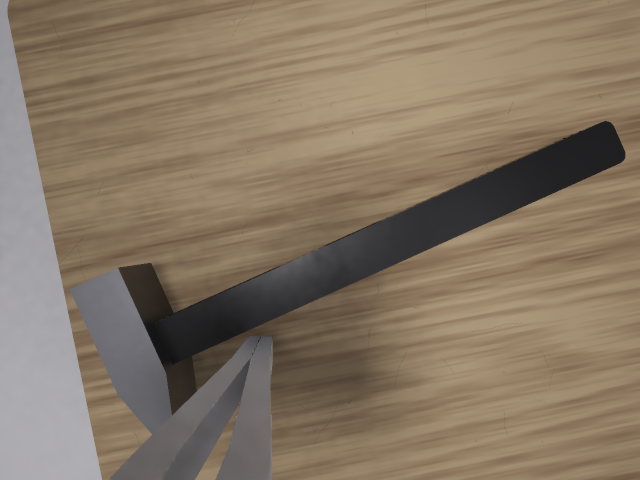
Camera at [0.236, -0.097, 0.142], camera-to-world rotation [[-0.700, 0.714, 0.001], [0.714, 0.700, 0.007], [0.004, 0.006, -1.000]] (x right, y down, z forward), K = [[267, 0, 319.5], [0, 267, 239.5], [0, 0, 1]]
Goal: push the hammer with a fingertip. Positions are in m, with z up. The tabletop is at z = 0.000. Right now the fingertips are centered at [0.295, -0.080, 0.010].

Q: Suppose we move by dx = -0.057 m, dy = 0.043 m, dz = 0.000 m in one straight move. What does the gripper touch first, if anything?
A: Nothing

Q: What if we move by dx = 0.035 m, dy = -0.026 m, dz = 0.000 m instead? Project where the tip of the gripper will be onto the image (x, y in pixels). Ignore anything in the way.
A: [173, 361]

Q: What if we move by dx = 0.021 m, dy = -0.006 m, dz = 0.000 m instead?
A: [221, 369]

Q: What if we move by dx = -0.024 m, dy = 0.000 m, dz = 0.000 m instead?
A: [295, 313]

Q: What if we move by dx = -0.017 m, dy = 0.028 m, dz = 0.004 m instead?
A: [324, 367]
